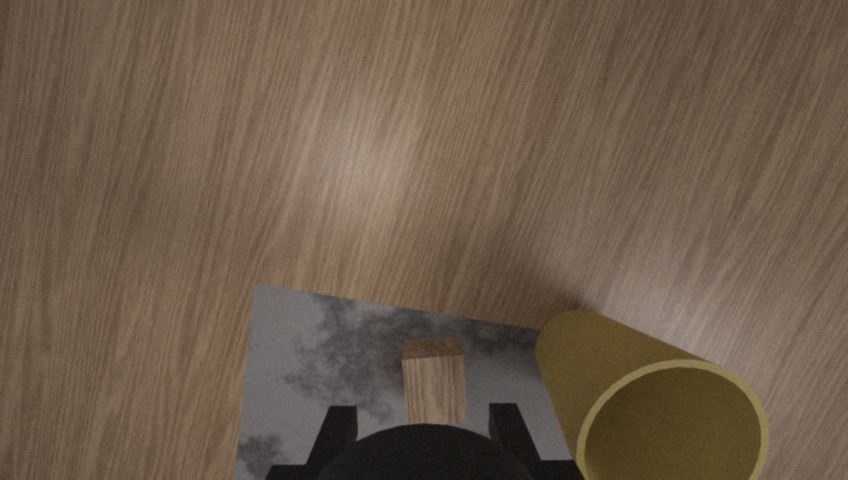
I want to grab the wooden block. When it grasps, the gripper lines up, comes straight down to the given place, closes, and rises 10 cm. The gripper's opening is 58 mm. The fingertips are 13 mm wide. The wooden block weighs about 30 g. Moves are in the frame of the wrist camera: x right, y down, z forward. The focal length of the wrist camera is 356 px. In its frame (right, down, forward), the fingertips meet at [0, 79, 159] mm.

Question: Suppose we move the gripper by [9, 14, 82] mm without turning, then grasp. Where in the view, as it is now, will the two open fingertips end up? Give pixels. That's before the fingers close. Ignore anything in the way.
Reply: [394, 377] and [479, 375]

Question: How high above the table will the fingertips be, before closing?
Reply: 11 mm

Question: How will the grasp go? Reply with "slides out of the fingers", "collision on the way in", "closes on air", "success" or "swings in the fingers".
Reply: success

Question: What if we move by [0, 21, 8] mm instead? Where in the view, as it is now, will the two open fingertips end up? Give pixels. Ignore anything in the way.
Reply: [361, 453] and [484, 450]

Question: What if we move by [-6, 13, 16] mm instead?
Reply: [351, 427] and [469, 425]

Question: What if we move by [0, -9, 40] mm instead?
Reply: [371, 364] and [475, 363]

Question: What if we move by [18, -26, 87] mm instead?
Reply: [408, 317] and [492, 316]

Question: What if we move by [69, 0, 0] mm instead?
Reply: [512, 416] and [641, 414]

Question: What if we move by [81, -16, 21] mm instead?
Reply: [527, 364] and [641, 362]
